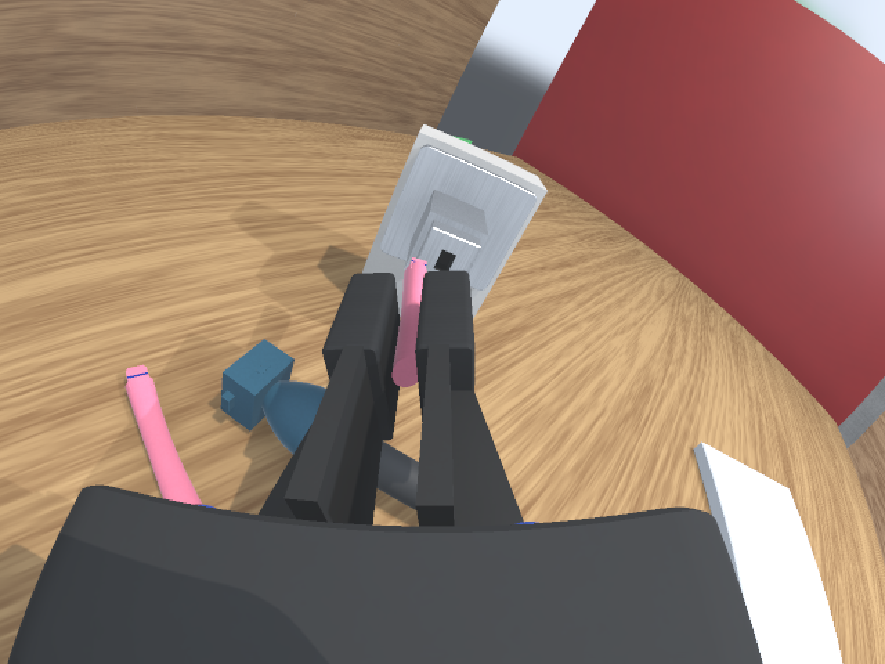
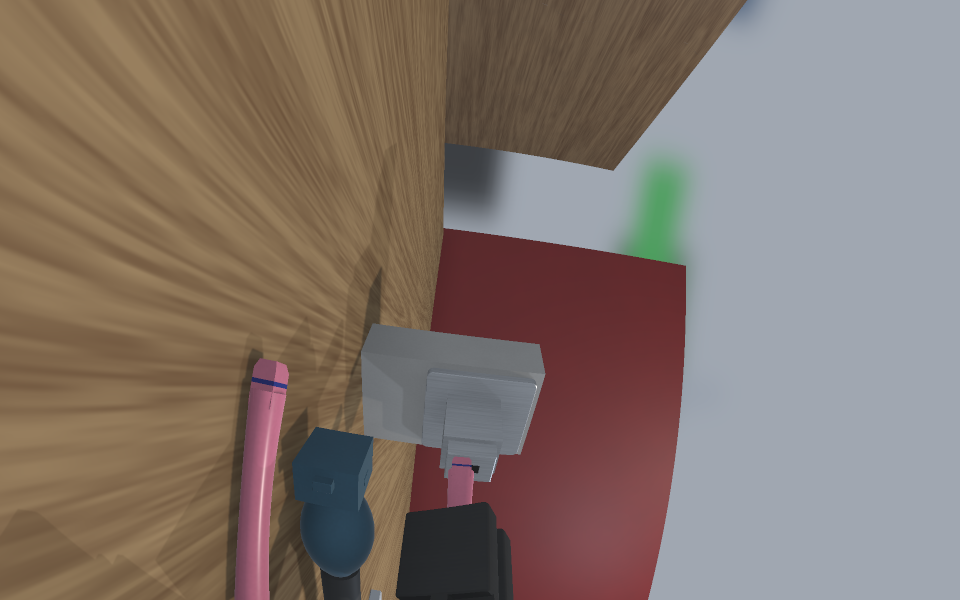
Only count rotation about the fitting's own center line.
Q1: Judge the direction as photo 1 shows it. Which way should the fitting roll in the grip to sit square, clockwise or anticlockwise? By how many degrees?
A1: anticlockwise, 23°

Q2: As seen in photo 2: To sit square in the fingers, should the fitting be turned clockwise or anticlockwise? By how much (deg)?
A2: anticlockwise, 23°

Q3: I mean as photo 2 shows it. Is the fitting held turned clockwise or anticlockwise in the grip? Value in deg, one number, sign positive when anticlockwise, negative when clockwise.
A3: -23

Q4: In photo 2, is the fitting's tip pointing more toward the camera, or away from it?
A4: away
